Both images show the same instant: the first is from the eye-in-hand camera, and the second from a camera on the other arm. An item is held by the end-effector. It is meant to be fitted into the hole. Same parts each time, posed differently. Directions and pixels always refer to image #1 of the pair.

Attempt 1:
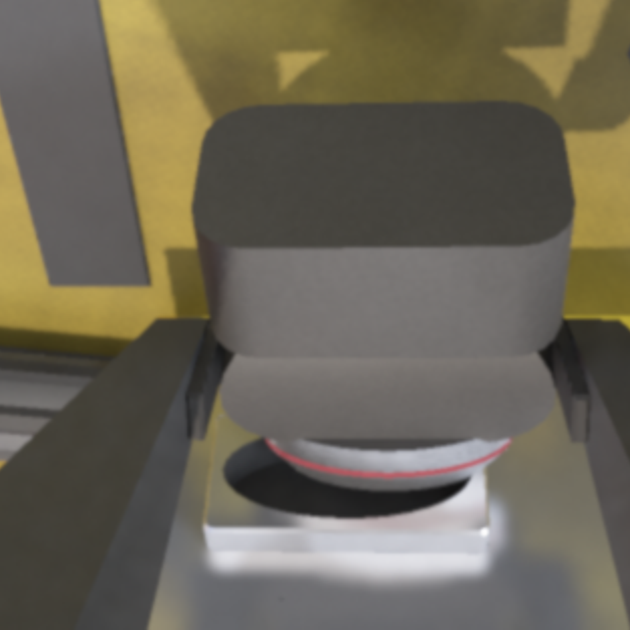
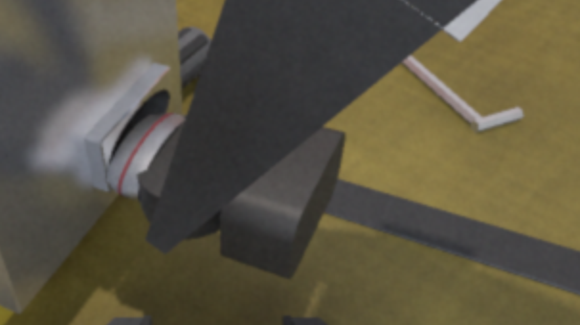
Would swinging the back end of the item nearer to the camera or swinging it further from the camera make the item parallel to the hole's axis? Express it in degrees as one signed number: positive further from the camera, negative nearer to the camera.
0
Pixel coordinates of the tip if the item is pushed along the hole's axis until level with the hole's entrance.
x=388, y=453

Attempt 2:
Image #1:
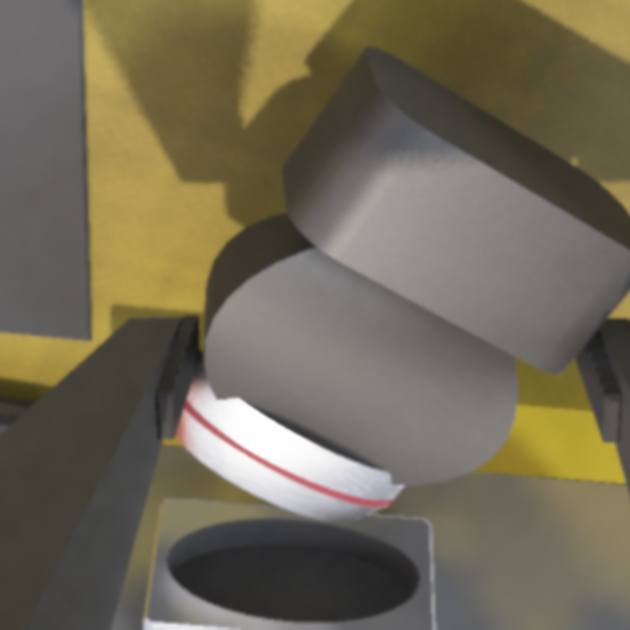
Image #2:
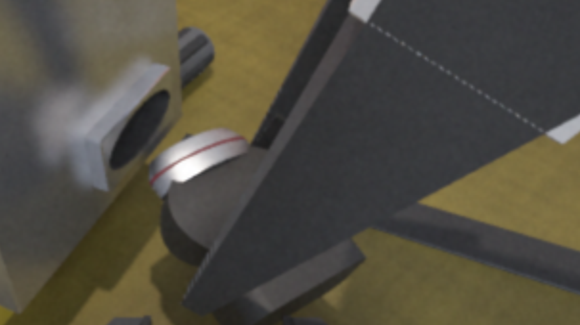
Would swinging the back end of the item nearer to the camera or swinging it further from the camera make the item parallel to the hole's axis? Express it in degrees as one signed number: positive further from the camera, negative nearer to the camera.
-24
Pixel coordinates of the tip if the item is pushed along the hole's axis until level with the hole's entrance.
x=260, y=520

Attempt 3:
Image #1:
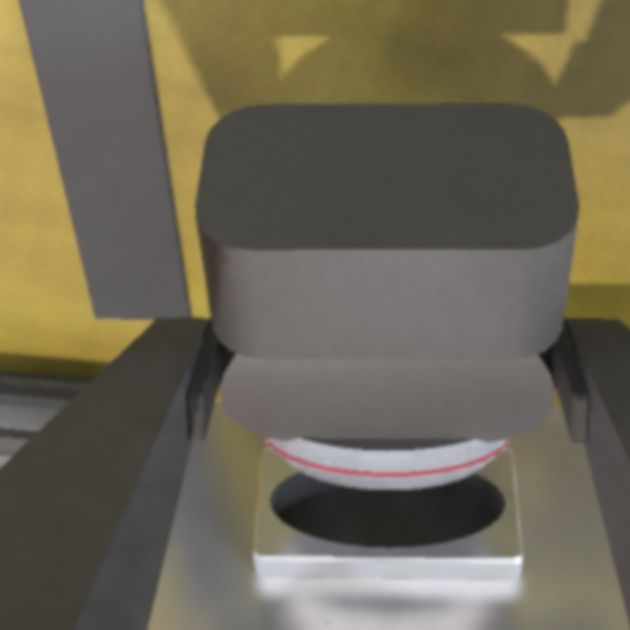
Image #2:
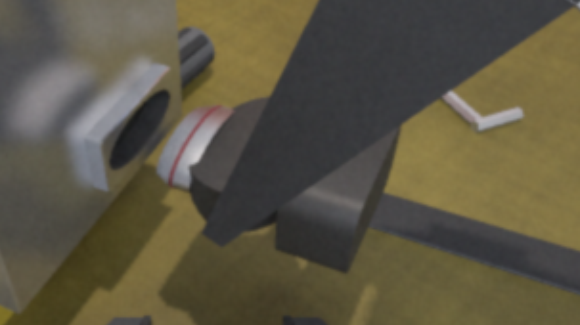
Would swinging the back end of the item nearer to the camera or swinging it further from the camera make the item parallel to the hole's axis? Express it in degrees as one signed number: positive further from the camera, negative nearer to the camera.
0
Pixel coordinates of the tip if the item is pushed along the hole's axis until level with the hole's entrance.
x=387, y=501

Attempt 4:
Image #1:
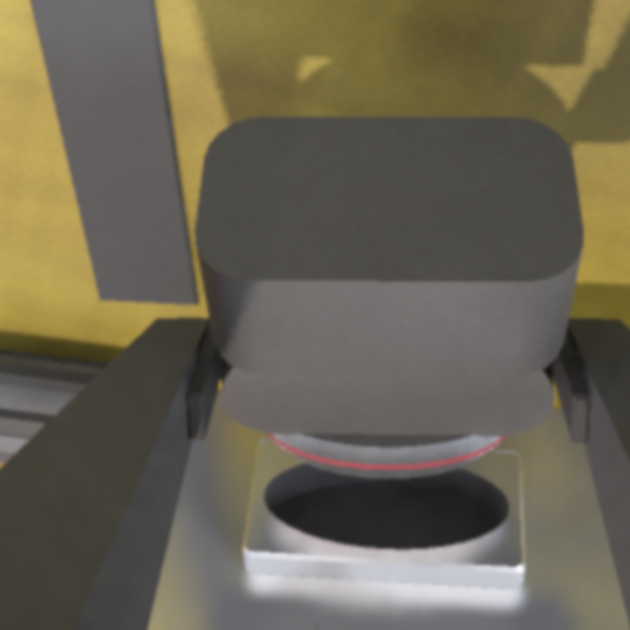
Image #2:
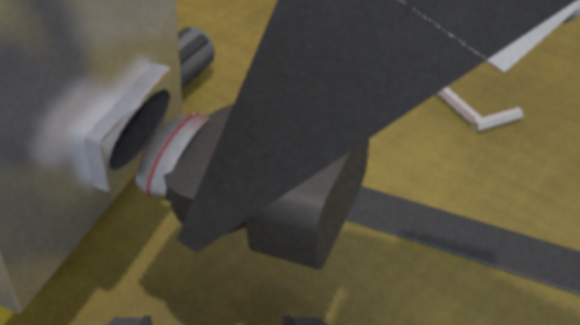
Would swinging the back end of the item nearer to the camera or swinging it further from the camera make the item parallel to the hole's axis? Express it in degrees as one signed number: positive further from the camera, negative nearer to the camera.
5
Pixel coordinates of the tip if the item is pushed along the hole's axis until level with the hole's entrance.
x=385, y=461

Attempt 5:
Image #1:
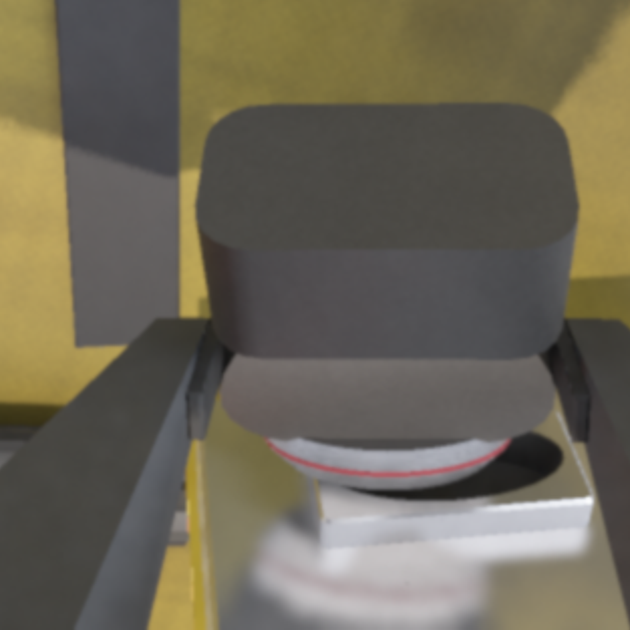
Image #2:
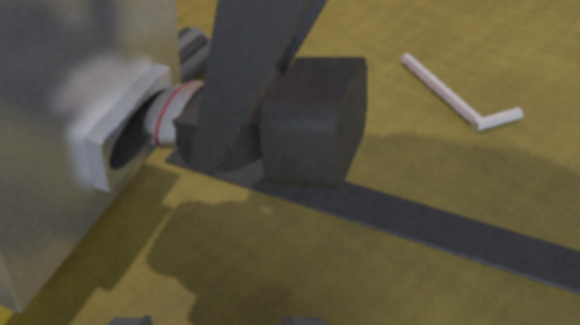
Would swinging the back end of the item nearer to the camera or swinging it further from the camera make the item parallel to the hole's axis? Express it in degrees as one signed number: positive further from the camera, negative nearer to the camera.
12
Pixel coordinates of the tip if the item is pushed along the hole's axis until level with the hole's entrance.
x=385, y=464
